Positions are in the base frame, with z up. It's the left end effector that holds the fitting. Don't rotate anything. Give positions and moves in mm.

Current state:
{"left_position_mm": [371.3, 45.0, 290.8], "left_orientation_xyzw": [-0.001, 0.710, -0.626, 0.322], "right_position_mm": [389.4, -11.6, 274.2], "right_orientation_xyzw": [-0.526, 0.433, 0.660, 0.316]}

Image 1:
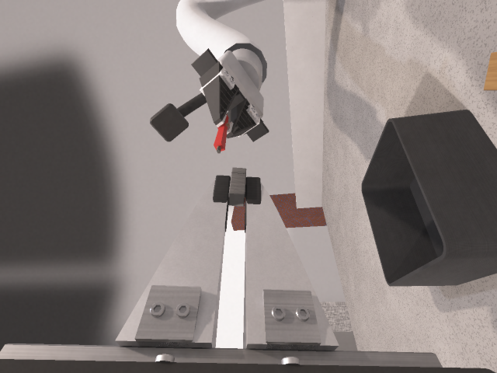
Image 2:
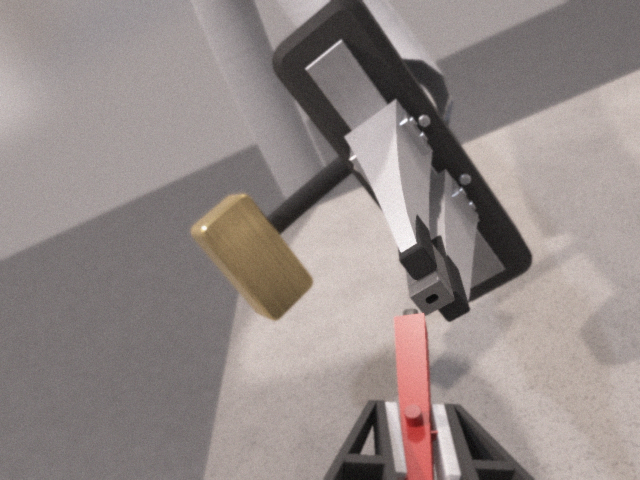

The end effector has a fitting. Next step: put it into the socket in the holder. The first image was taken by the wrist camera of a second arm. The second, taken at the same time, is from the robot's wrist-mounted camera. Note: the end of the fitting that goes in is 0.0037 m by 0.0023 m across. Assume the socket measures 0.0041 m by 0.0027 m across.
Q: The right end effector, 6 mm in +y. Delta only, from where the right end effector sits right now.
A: [0.0, 6.0, 0.0]
